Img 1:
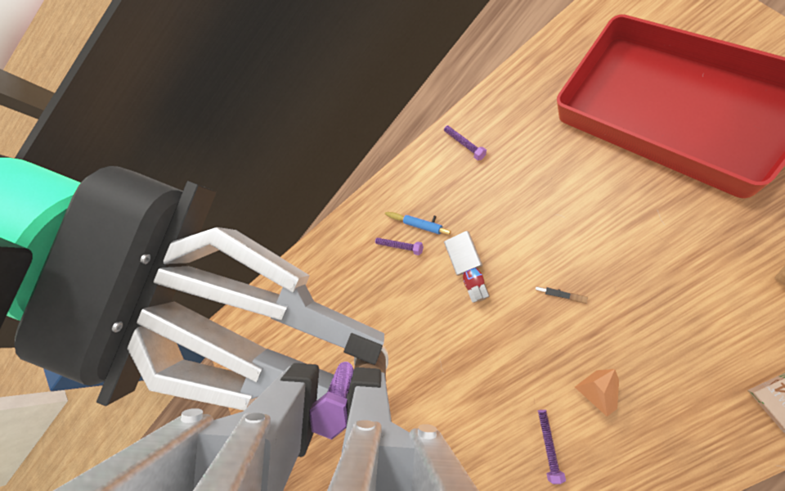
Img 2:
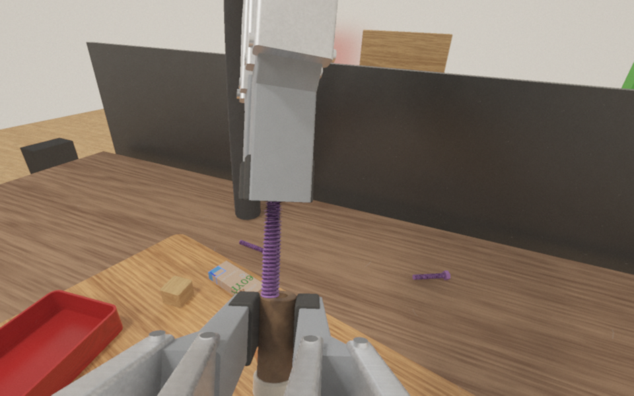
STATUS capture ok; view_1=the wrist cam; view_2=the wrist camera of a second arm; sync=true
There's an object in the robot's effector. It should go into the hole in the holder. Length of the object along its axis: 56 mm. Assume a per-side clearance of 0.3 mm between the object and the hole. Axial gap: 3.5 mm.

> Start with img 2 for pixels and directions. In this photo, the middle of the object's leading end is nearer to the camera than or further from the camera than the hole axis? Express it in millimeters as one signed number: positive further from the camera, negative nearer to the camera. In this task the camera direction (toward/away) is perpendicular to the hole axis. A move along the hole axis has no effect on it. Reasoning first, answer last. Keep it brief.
Img 2: tip at [270, 295], hole at [278, 295]
Img 1: tip at [345, 369], hole at [368, 381]
Let g be the gap along the axis, d the offset away from img 2's camera, and s the offset to the right in img 2
s ≈ -3.8 mm
In img 2 it looks -0.1 mm out along the axis: 0.96 g + 0.28 d = -0.1
In img 1 it looks -11.7 mm across the axis (right is positive): 0.99 d - 0.14 s = -11.7
Solving: g = 3.5 mm, d = -12.4 mm
Final answer: -12.4

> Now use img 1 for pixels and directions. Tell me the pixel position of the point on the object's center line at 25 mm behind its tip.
[339, 387]

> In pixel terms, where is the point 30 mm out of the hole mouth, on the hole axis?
[365, 405]

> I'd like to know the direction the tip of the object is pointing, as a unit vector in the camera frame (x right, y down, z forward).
[-0.02, 0.02, 1.00]

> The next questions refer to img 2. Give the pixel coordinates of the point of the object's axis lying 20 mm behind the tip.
[271, 248]

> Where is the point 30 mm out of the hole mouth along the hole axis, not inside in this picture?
[281, 231]

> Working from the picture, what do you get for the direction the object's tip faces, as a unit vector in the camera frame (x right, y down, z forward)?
[-0.04, 1.00, -0.02]

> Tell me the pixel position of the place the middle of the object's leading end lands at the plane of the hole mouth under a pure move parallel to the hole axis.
[269, 303]

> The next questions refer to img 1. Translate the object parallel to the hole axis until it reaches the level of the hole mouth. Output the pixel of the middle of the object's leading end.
[346, 367]

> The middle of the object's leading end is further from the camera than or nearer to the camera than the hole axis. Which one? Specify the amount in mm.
4.3 mm nearer

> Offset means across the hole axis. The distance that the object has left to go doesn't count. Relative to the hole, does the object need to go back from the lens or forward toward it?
Back from the lens, 4.3 mm.

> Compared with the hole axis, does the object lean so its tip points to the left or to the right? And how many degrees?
0 degrees

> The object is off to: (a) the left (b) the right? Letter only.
a

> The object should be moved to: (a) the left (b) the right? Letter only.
b
